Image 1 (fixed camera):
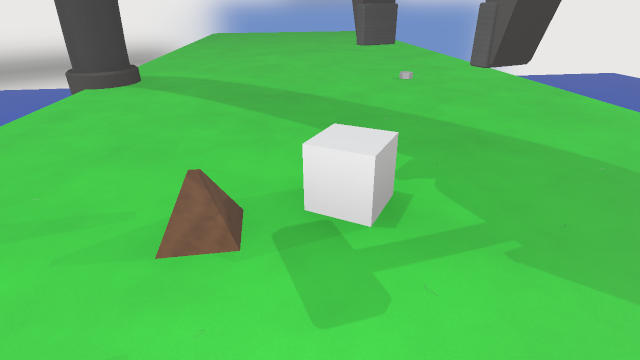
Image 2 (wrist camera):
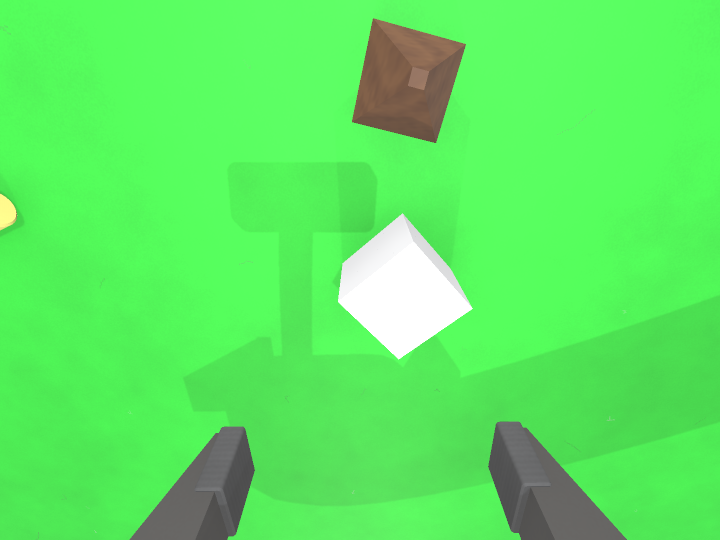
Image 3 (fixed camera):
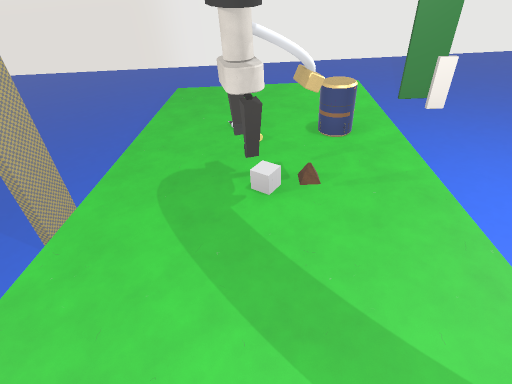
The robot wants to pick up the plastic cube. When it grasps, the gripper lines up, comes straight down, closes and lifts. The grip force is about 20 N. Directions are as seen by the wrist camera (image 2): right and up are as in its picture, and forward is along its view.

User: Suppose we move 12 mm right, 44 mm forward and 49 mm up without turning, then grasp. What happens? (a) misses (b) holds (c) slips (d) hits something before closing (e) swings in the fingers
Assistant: b
